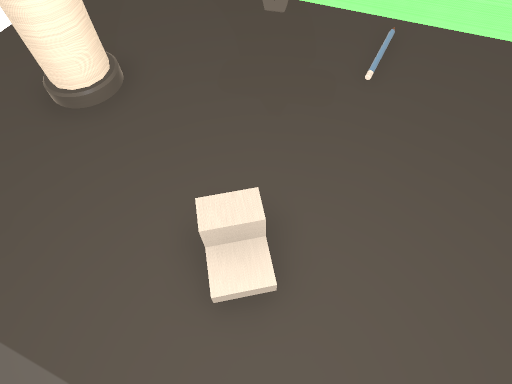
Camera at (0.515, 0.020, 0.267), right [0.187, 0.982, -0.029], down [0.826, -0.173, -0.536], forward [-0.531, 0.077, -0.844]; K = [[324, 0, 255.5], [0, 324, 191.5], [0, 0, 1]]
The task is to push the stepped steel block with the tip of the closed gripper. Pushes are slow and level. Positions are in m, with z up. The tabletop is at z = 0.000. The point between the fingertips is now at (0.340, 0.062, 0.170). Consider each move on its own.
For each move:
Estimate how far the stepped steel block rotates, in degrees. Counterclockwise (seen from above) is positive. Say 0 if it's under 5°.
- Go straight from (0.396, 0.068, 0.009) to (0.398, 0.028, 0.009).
0
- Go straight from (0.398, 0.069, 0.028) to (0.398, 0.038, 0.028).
0
